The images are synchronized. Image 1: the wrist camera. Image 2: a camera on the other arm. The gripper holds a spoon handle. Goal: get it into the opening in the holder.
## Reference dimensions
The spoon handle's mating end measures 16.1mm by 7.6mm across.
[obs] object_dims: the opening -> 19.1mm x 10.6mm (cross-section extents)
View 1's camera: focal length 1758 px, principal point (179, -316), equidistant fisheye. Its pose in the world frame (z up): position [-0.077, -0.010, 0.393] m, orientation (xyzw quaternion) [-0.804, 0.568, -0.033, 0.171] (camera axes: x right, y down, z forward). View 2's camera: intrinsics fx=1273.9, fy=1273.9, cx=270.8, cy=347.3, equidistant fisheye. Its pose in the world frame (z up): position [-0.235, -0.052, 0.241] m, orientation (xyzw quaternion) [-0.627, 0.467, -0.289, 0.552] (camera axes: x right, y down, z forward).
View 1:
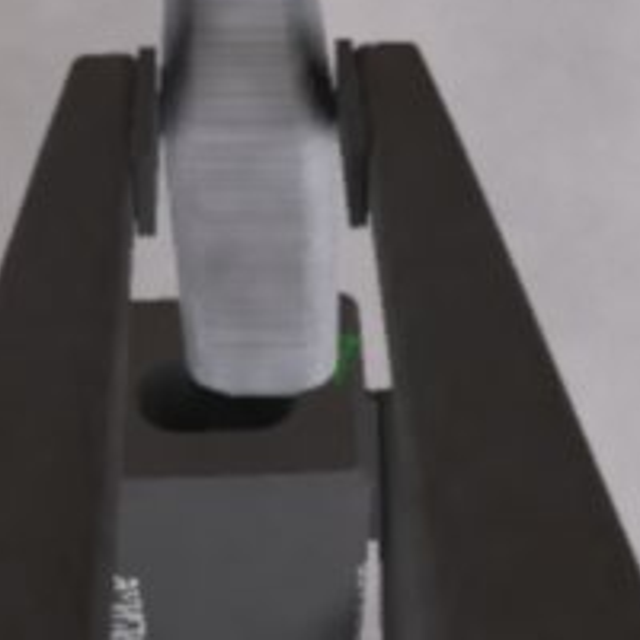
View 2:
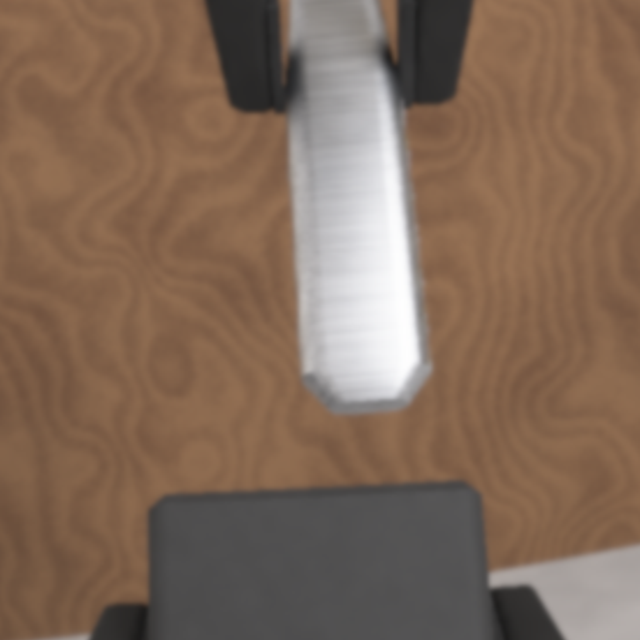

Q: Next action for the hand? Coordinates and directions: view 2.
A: Swing the spoon handle's rear end 2 deg away from the camera, pivoting on its leading end. Twist it 3 deg counterclockwise, as seen from its rear end. Move the spoon handle 5.5 mm left and 5.5 mm away from the camera. Then push it straight in.
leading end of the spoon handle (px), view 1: (262, 377)
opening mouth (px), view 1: (217, 394)
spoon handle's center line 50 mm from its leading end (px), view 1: (246, 85)
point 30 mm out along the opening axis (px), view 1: (206, 240)
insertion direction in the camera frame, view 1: [0.05, 0.83, 0.56]
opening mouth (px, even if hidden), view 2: (329, 515)
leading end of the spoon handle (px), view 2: (368, 406)
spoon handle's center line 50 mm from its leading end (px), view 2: (340, 65)
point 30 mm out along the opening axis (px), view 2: (318, 295)
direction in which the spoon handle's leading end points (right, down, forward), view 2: [0.05, 0.92, -0.38]
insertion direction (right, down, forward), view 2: [0.03, 0.91, -0.41]
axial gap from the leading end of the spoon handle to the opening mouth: 11.8 mm
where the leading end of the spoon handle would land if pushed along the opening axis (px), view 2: (374, 499)
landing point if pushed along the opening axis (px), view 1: (264, 432)
